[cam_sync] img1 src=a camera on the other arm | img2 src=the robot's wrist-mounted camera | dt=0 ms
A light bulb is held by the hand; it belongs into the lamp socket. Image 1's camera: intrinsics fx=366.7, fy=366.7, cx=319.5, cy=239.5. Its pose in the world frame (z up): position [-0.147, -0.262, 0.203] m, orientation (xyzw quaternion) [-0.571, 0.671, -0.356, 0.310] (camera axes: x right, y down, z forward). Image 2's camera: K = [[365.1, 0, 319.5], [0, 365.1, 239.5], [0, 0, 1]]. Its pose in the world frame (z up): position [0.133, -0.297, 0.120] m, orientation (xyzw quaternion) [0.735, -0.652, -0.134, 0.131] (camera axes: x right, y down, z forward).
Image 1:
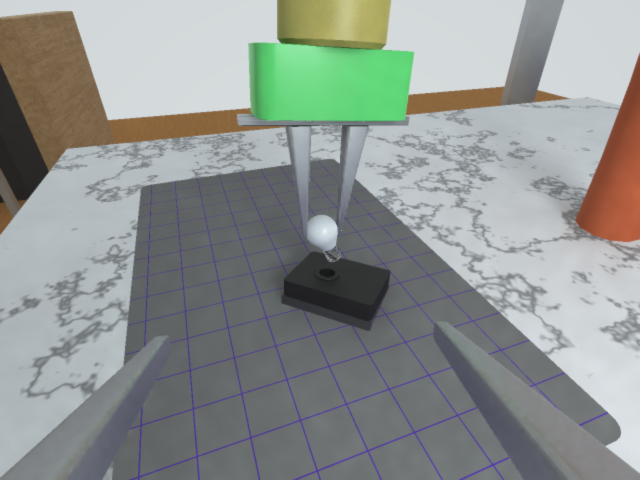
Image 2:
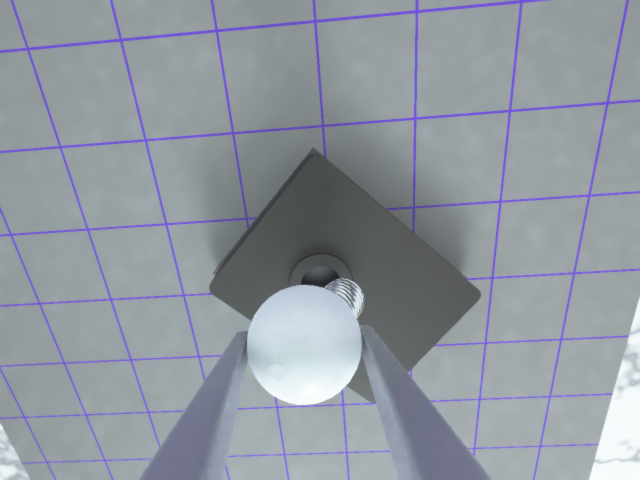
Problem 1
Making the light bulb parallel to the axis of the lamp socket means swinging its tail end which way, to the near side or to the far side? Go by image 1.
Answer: far side
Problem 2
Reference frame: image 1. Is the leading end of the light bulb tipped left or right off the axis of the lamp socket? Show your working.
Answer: Leading end at (334, 257)
30 mm back along its center line: (319, 227)
If it were straight, that would be at (337, 222)
The difference has a component of 17.1 px left
At about 1.33 px/mm, that's 17.1 / 1.33 = 12.9 mm
Its tail end leans asin(12.9 / 30) = 25° that way, so its leading end points right
Final answer: right
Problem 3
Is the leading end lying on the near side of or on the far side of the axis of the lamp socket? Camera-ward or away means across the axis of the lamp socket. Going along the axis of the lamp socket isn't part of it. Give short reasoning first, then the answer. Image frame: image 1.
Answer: Image 1: leading end at (334, 257), lamp socket at (327, 272)
Image 2: leading end at (345, 297), lamp socket at (321, 285)
Let g be the gap along the axis, d the offset away from image 1's camera, and s the offset to the right in image 1
s ≈ 5.1 mm
In image 1 it looks 11.9 mm out along the axis: 0.85 g + 0.52 d - 0.01 s = 11.9
In image 2 it looks 4.3 mm out along the axis: 0.39 g - 0.81 d + 0.43 s = 4.3
Solving: g = 12.1 mm, d = 3.2 mm
Final answer: far side
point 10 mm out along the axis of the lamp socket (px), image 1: (327, 261)
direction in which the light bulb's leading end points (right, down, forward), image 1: [0.39, 0.78, 0.49]
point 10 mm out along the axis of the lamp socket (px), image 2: (323, 299)
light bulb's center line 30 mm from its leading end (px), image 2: (297, 350)
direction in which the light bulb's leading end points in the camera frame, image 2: [0.39, -0.22, 0.90]
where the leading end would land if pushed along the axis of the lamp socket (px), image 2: (340, 281)
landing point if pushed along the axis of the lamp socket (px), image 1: (333, 270)
